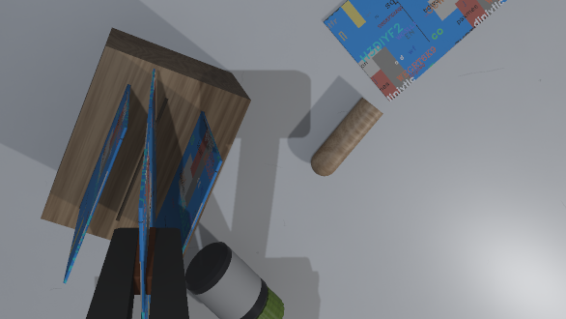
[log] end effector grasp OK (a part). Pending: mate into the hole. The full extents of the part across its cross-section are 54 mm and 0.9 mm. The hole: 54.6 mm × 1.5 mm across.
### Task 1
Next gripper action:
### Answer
Swing the part's tail end 4° right and 9° towards the camera, pivoting on its tip. Twist it 22° clockwise, as seen from its tail end. Move the part 5.5 mm left and 12.8 mm away from the camera. Then slide it straight in.
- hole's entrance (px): [141, 160]
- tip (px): [154, 134]
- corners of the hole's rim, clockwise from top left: [164, 99], [167, 100], [119, 219], [116, 218]
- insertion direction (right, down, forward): [-0.11, -0.22, 0.97]
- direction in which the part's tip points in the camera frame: [-0.04, -0.36, 0.93]
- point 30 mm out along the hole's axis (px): [141, 193]
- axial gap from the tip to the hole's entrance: 6.7 mm
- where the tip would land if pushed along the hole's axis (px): [154, 129]
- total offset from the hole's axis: 13.9 mm
